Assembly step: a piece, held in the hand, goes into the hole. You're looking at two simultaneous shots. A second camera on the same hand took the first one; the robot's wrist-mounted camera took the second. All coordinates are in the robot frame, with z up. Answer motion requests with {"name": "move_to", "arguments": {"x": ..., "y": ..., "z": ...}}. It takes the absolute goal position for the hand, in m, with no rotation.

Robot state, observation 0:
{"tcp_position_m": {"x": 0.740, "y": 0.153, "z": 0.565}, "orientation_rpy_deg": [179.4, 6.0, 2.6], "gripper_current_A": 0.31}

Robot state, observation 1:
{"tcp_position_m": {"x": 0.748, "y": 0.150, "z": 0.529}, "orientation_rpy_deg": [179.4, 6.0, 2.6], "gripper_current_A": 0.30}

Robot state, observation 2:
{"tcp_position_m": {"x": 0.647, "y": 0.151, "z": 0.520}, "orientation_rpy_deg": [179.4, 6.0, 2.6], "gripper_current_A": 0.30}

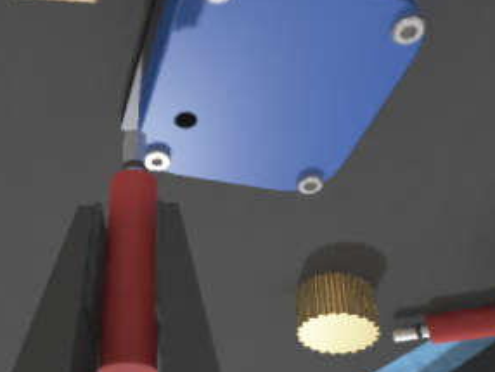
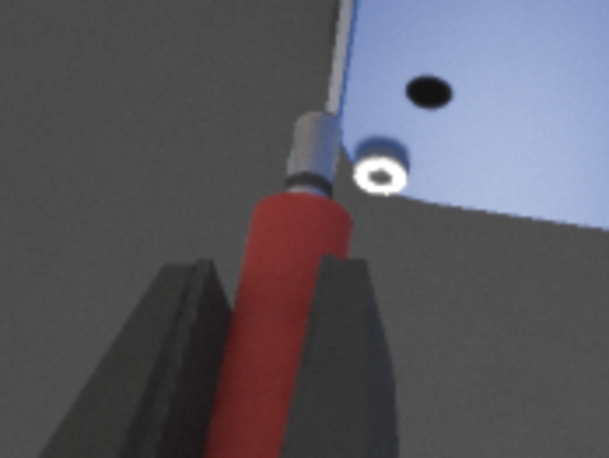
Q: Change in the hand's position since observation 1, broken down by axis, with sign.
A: {"x": -0.101, "y": 0.001, "z": -0.009}

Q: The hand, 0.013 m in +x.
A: {"name": "move_to", "arguments": {"x": 0.660, "y": 0.151, "z": 0.520}}
